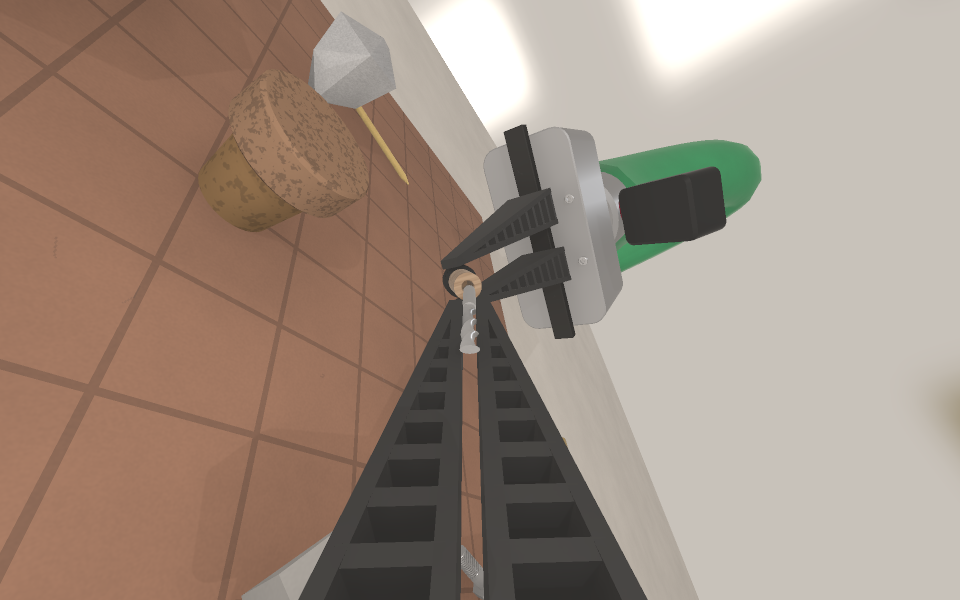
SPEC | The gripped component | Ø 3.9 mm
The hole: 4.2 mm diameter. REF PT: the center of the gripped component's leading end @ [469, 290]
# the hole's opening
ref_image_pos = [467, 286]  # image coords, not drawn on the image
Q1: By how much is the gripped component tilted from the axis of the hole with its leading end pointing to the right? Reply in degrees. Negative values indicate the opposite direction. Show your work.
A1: Leading end at [469, 290]
50 mm back along its center line: [469, 336]
If it were straight, that would be at [507, 321]
The difference has a component of 37.0 px to the left
At about 4.59 px/mm, that's 37.0 / 4.59 = 8.1 mm
Its back end leans asin(8.1 / 50) = 9° that way, so its leading end points to the right
Answer: 9

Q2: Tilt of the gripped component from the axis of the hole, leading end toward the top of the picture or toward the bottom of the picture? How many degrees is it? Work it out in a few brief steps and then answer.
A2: Leading end at [469, 290]
50 mm back along its center line: [469, 336]
If it were straight, that would be at [507, 321]
The difference has a component of 13.9 px toward the bottom of the picture
At about 4.58 px/mm, that's 13.9 / 4.58 = 3.0 mm
Its back end leans asin(3.0 / 50) = 3° that way, so its leading end points toward the top of the picture
Answer: 3° up

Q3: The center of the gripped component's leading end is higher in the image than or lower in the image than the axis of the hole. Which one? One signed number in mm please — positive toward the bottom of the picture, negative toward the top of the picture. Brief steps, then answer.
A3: Leading end at [469, 290], hole at [467, 286]
Gap along the axis ≈ 2.8 mm
Pushed straight in, it lands at [467, 289]
Its miss has a component of 3.1 px toward the bottom of the picture
Scale that way ≈ 2.91 px/mm
Offset = 3.1 / 2.91 = 1.1 mm
Answer: 1.1

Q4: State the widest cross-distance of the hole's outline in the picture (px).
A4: 12

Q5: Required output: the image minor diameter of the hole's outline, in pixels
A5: 12

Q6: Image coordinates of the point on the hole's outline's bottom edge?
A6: [467, 292]

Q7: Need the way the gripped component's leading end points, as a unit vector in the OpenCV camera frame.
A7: [-0.03, -0.23, 0.97]

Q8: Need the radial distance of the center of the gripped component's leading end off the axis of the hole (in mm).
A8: 1.1
